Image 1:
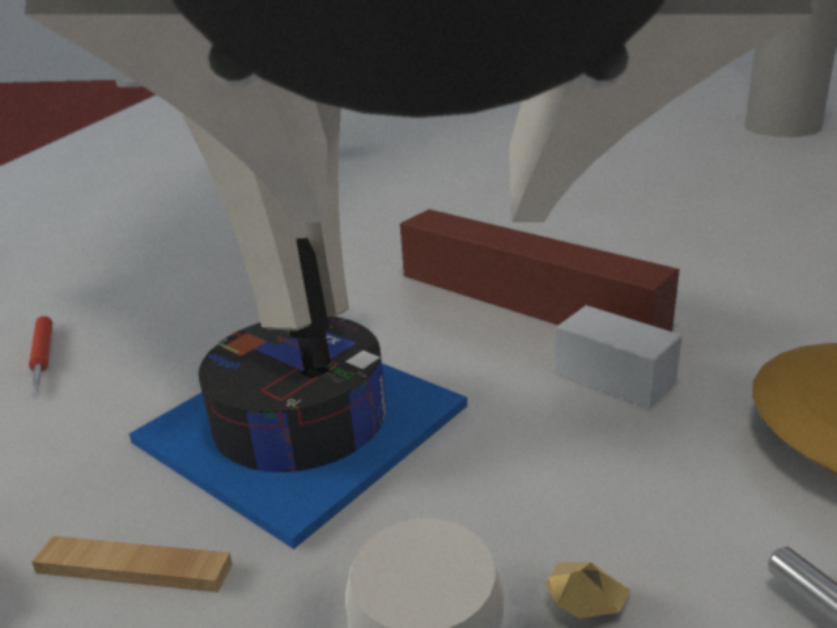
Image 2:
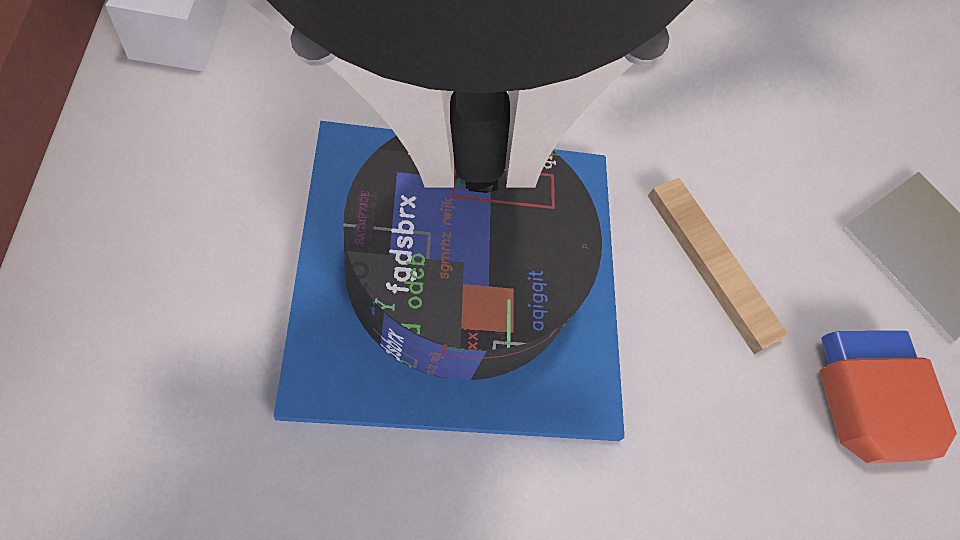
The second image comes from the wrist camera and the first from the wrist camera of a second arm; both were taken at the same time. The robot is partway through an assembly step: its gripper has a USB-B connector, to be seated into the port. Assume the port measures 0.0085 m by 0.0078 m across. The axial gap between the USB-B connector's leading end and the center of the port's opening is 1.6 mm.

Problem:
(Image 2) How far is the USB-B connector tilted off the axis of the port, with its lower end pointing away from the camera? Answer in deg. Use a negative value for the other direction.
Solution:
16.3

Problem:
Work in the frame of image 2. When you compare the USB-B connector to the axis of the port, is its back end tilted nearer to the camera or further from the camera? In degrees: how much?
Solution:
16.3 degrees nearer

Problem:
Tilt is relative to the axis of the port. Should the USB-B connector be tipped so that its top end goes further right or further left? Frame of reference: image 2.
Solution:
right

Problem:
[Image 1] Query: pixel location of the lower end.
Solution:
[316, 365]

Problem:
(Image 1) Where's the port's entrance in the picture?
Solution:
[314, 371]

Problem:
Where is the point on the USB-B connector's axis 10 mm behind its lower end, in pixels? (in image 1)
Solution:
[311, 339]

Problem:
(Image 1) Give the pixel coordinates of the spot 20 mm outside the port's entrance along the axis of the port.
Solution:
[306, 322]

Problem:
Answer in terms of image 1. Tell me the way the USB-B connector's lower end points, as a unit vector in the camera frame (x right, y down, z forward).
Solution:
[0.15, 0.97, 0.21]

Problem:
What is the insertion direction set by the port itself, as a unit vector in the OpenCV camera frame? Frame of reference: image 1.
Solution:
[0.06, 0.88, 0.48]

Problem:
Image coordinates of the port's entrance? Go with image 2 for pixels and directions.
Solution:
[483, 179]

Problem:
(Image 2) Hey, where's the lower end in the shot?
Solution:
[479, 174]

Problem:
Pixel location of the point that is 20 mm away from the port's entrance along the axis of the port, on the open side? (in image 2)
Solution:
[497, 133]

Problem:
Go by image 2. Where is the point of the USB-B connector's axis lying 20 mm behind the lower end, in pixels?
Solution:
[479, 146]

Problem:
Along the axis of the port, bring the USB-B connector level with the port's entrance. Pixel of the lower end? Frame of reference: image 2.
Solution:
[478, 178]

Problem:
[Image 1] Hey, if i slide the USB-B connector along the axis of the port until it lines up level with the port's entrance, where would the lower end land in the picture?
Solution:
[316, 369]
